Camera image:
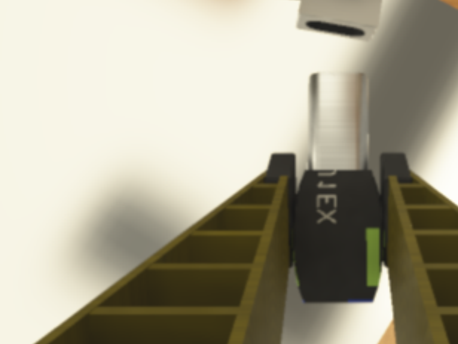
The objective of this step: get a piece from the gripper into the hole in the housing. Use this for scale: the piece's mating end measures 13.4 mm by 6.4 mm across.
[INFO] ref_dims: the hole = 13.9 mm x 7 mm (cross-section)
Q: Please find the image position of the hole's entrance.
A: (335, 28)

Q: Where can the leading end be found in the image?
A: (337, 75)

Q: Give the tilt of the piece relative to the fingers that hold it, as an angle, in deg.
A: 62.6°

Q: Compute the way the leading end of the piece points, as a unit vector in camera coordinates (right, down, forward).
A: [0.00, -0.97, 0.25]

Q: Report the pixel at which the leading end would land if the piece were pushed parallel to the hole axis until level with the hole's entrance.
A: (344, 31)

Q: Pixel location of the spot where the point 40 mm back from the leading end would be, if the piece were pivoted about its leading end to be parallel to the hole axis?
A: (310, 257)

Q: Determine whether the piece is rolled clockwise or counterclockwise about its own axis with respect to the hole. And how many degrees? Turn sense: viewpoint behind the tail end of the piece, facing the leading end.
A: Counterclockwise, 7.0°

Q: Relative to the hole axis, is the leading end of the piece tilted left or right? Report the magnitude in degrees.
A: Left, 8.4°

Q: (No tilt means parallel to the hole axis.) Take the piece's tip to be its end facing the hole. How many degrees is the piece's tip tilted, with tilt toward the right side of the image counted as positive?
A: -8.4°
